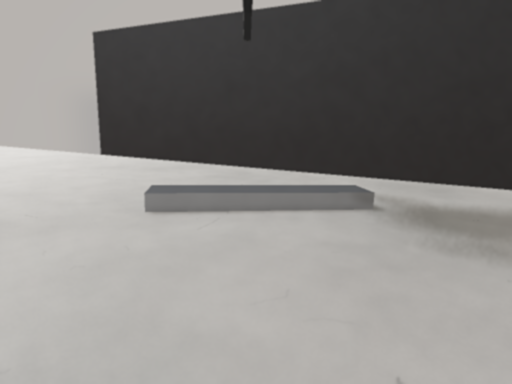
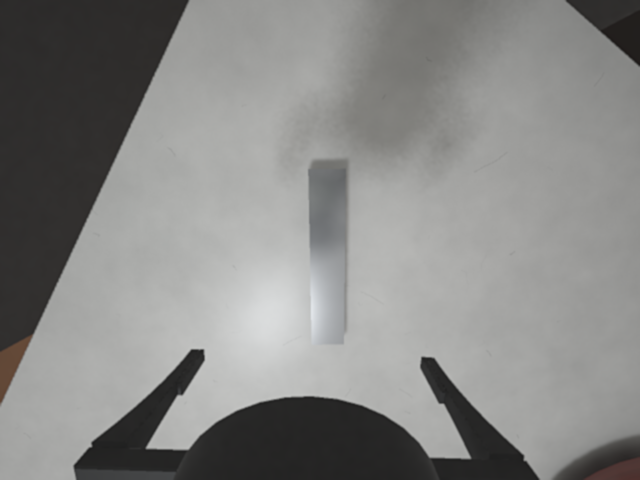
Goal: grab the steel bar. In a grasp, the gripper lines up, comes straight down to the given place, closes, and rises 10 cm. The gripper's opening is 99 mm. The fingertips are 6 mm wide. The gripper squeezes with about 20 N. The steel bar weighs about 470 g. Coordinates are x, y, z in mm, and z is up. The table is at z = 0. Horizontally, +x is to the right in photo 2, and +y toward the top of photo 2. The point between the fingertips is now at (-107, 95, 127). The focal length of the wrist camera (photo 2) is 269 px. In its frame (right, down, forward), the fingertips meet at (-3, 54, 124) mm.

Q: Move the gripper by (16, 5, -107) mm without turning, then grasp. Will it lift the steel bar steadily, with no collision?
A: No
